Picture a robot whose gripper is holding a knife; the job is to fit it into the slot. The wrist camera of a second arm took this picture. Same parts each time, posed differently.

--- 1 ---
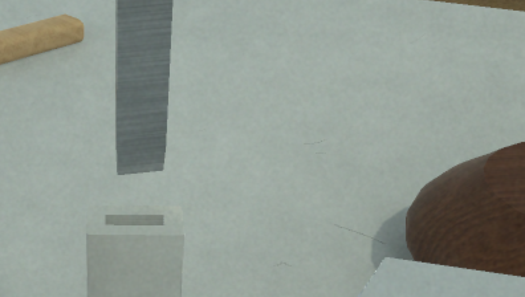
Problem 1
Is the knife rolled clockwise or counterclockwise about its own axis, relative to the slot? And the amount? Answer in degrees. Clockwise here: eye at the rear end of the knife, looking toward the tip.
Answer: Counterclockwise, 9°
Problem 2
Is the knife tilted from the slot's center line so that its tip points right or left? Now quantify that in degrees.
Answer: 0°
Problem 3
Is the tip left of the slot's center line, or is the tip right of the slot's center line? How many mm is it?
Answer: Right, 1 mm
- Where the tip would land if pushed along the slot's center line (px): (139, 218)
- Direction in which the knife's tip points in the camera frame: [0.04, 0.73, 0.69]

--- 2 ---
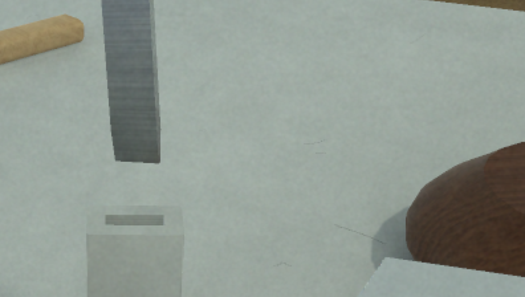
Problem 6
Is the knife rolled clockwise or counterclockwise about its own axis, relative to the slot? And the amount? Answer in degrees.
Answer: Clockwise, 26°
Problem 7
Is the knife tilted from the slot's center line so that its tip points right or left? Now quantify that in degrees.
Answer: Right, 5°
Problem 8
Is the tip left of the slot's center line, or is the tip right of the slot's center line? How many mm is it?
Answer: 0 mm
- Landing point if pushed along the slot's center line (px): (136, 229)
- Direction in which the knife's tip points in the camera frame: [0.09, 0.94, 0.33]

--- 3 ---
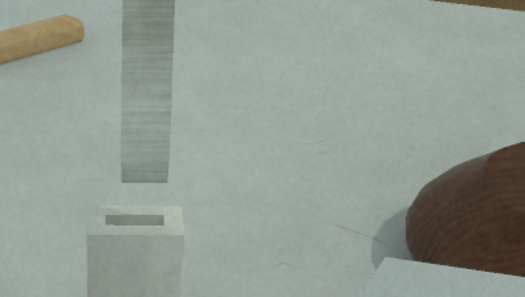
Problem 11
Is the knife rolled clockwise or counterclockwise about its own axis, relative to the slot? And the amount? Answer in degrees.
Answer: Clockwise, 1°
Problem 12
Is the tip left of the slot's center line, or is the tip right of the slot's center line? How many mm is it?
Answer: Right, 2 mm
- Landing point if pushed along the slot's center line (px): (143, 220)
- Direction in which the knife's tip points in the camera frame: [0.01, 0.92, 0.39]

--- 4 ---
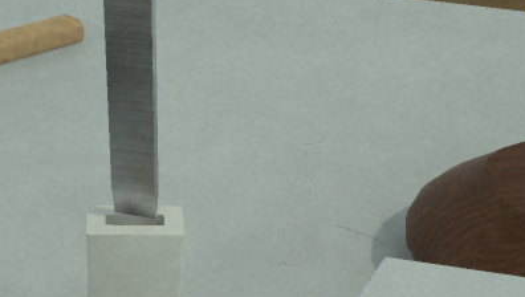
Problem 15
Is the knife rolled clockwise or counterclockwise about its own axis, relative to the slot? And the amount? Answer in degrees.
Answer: Clockwise, 25°
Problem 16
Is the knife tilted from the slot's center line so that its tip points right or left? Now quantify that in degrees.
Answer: Right, 3°
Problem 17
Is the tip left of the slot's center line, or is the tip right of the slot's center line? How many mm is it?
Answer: 0 mm
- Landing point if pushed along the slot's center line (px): (135, 216)
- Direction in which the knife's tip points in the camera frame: [0.06, 0.88, 0.47]

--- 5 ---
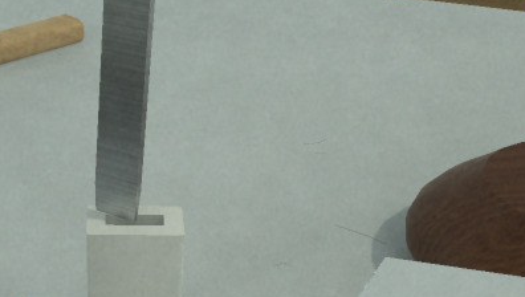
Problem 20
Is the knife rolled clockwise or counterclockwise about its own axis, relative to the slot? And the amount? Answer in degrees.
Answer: Clockwise, 30°
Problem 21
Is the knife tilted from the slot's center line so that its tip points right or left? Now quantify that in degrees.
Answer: Left, 3°
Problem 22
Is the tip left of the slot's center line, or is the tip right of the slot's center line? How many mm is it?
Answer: Left, 5 mm
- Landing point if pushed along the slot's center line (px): (116, 217)
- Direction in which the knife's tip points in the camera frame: [-0.03, 0.88, 0.48]

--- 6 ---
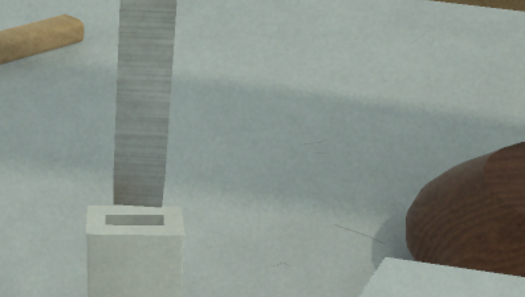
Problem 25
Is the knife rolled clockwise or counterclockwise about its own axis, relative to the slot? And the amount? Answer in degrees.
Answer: Clockwise, 4°
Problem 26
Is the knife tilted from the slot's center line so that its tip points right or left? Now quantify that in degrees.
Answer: Left, 2°
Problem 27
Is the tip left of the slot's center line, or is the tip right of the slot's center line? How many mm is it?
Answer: Right, 1 mm
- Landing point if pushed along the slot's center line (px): (136, 245)
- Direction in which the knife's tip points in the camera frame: [-0.01, 0.88, 0.47]

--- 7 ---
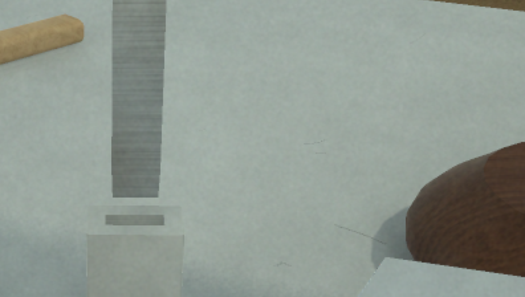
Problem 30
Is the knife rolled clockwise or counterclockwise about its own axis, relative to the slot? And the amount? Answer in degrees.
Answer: 0°
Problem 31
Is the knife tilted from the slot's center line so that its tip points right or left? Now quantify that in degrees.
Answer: 0°
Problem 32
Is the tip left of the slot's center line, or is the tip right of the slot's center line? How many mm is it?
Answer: 0 mm
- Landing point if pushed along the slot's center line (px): (134, 219)
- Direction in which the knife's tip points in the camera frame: [0.02, 0.86, 0.51]

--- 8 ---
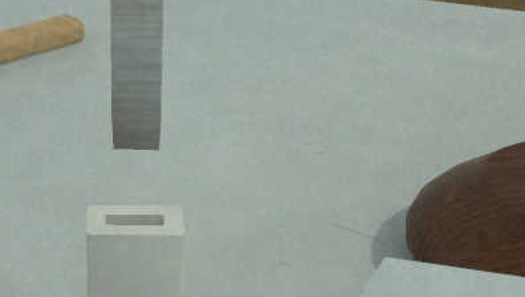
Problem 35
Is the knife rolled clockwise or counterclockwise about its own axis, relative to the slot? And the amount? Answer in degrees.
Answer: Clockwise, 6°
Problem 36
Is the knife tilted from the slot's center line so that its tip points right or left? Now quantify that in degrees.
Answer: Right, 1°
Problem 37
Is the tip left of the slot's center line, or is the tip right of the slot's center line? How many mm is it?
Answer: 0 mm
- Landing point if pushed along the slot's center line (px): (135, 210)
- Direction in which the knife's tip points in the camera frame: [0.04, 0.87, 0.50]
